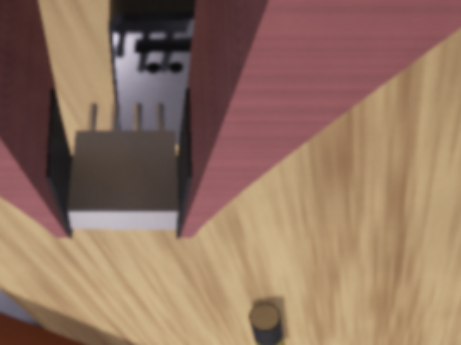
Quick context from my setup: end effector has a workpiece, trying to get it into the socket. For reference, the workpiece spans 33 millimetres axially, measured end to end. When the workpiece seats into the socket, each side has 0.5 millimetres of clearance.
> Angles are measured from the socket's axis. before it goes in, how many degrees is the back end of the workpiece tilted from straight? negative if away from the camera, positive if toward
+3°
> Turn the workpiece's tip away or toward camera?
toward
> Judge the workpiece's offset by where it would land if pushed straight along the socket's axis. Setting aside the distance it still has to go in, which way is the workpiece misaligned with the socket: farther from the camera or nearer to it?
Farther
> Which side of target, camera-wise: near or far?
Far.
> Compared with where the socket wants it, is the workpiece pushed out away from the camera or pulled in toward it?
Pushed out
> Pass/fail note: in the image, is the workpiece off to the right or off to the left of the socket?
Off to the left
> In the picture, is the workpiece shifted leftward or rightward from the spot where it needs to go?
It's shifted leftward.
